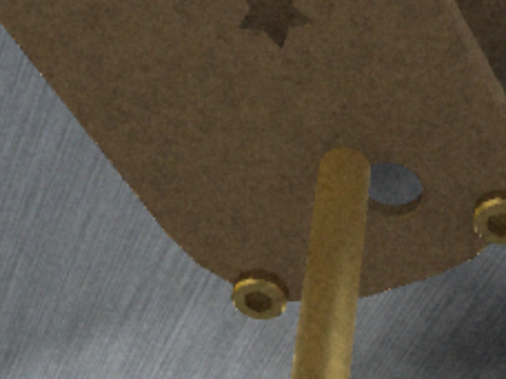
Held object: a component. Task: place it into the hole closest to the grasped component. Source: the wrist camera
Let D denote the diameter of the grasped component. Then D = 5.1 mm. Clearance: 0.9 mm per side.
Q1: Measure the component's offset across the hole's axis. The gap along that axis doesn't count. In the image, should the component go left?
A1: No
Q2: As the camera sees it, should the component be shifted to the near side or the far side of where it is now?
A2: the far side
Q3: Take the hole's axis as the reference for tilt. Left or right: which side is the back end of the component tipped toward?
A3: Right
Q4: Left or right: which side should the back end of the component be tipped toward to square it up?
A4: Left
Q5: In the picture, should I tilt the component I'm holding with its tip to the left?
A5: No
